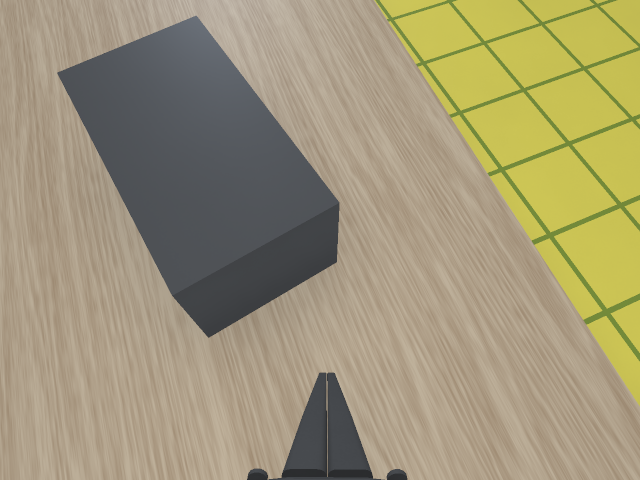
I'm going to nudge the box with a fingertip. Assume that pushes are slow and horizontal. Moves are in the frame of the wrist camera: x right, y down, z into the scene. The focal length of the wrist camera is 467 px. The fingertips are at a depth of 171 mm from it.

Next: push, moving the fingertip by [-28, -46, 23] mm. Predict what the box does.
It slides along with almost no turn.

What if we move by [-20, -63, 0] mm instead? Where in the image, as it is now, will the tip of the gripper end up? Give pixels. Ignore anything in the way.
[271, 205]
